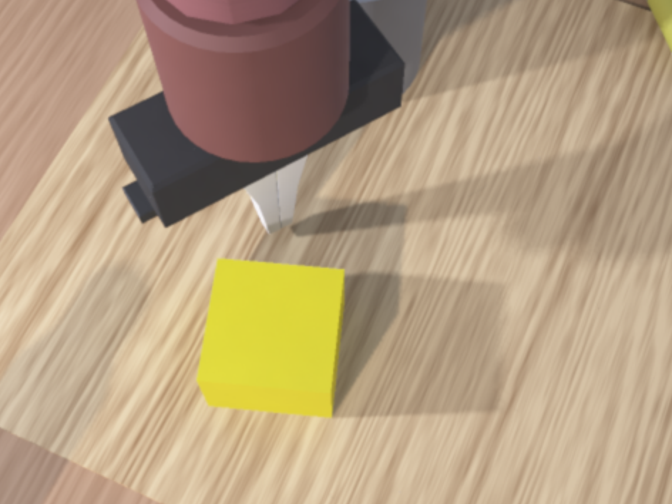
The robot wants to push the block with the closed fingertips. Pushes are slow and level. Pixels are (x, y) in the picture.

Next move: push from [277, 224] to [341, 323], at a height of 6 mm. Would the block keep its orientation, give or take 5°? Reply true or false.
false
